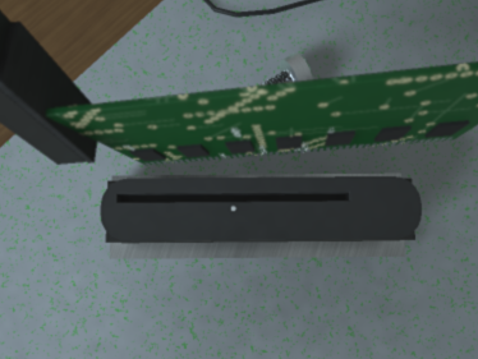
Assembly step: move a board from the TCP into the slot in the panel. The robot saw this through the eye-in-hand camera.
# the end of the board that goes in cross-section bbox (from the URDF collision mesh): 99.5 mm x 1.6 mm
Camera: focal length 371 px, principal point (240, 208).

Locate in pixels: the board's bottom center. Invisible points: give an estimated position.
(290, 151)
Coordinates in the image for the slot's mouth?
(233, 197)
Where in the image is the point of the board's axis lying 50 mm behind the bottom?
(286, 90)
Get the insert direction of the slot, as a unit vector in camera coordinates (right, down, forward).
[0.00, 0.10, 0.99]
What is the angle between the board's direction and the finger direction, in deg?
15 degrees
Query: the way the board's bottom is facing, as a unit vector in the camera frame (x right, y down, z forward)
[0.15, 0.08, 0.99]
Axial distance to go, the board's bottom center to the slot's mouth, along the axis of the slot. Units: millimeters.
Unclear from nearly end-on: about 36 to 53 mm. A look from the side would help.
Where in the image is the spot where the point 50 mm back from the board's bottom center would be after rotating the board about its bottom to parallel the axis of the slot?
(325, 84)
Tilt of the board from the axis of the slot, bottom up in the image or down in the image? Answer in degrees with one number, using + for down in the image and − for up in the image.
-1
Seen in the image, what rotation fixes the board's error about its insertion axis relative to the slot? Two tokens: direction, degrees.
clockwise 2
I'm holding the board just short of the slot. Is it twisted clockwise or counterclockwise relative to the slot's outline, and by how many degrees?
Counterclockwise, 2 degrees.
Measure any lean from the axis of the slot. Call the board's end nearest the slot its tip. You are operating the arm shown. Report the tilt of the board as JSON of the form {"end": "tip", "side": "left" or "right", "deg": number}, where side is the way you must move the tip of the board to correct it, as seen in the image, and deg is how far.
{"end": "tip", "side": "left", "deg": 9}
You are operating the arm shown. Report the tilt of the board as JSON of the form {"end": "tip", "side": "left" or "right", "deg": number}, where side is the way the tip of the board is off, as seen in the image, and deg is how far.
{"end": "tip", "side": "right", "deg": 9}
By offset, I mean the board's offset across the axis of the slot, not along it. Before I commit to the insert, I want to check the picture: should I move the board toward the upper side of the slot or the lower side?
Move it toward the lower side in the picture.
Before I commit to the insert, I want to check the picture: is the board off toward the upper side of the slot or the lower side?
It's off toward the upper side in the picture.
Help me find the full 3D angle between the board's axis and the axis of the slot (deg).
9 degrees
